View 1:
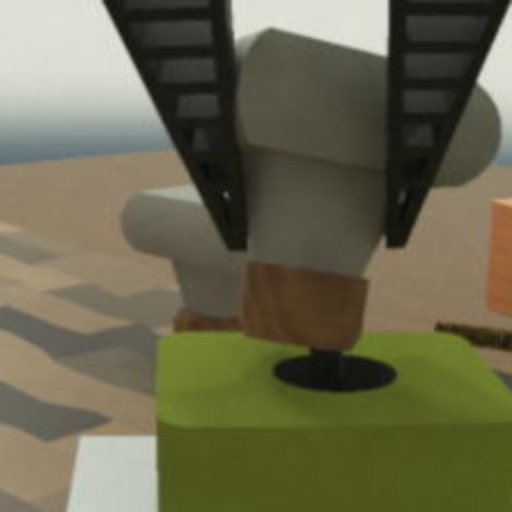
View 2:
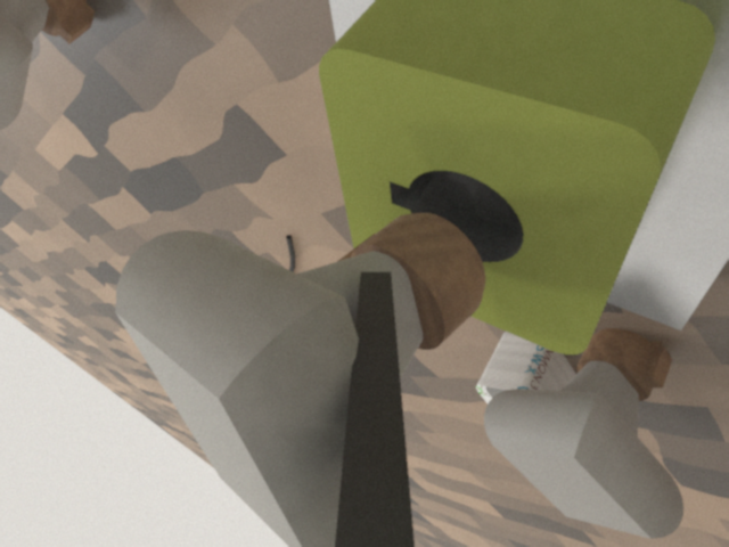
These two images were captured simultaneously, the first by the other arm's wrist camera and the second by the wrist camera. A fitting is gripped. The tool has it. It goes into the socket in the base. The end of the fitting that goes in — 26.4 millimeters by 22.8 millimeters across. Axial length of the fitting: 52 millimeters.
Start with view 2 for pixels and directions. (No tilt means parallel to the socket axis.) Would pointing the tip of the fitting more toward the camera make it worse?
No
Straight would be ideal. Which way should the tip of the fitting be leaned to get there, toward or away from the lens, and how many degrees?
Toward the lens, 4°
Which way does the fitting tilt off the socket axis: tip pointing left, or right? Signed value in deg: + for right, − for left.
+15
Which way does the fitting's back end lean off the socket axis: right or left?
left
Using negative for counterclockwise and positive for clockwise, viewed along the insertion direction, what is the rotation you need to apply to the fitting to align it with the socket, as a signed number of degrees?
+17°
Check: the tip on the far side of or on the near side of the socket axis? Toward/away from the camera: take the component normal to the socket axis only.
far side
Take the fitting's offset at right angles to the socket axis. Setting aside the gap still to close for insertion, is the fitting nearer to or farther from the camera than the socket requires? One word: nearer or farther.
farther
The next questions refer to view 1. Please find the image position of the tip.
(297, 343)
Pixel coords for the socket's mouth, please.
(334, 372)
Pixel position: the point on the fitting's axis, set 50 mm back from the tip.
(338, 75)
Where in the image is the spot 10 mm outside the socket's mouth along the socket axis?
(336, 319)
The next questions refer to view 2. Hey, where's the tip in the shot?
(442, 258)
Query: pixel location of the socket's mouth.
(463, 219)
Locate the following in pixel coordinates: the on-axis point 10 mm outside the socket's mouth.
(438, 258)
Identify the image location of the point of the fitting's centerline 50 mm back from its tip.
(232, 436)
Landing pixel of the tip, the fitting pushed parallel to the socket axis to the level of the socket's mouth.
(454, 239)
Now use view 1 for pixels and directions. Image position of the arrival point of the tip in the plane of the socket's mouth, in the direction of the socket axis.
(296, 369)
